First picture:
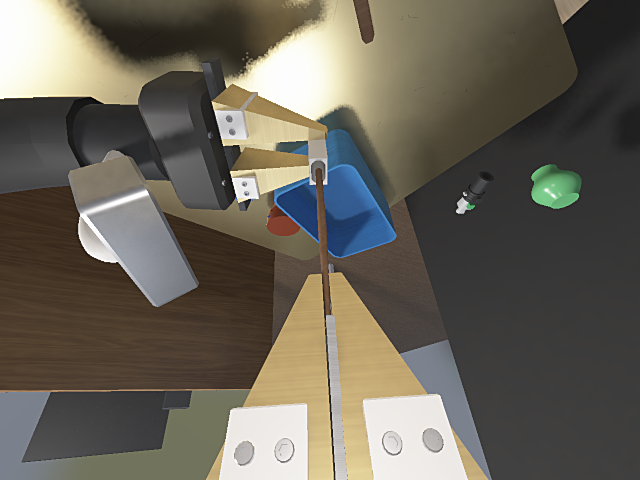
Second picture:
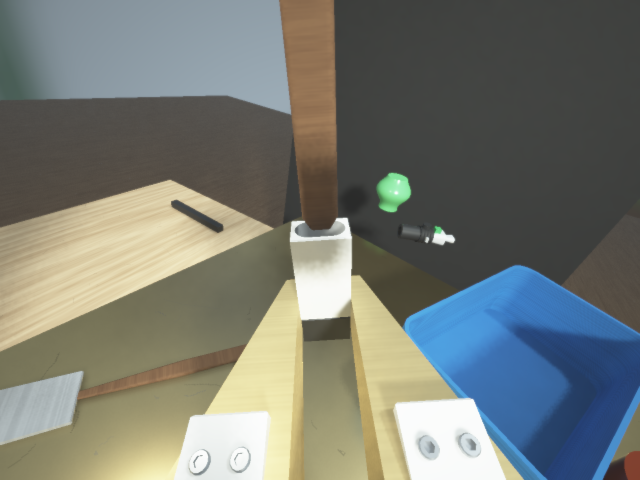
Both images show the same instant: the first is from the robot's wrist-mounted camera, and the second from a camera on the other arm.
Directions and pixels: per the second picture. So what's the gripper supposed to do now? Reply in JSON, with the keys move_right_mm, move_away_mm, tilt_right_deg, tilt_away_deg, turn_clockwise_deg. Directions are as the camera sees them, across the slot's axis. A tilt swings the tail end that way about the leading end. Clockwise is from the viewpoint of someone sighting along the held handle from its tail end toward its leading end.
{"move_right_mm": -0.3, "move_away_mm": -0.2, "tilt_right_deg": 0, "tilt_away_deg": 0, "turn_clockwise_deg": 0}
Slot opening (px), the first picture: (318, 172)
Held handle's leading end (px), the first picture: (318, 172)
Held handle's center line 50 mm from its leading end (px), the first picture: (322, 225)
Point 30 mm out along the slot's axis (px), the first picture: (320, 200)
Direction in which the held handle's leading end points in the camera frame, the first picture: [-0.04, -0.69, 0.72]
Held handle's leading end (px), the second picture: (320, 227)
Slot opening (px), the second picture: (320, 228)
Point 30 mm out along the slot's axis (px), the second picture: (313, 127)
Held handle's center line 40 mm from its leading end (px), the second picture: (311, 80)
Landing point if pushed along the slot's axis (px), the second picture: (320, 228)
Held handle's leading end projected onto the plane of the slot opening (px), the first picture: (318, 172)

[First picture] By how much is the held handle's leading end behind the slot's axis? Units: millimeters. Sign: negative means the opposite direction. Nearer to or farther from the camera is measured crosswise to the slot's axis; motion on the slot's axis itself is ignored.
0.3
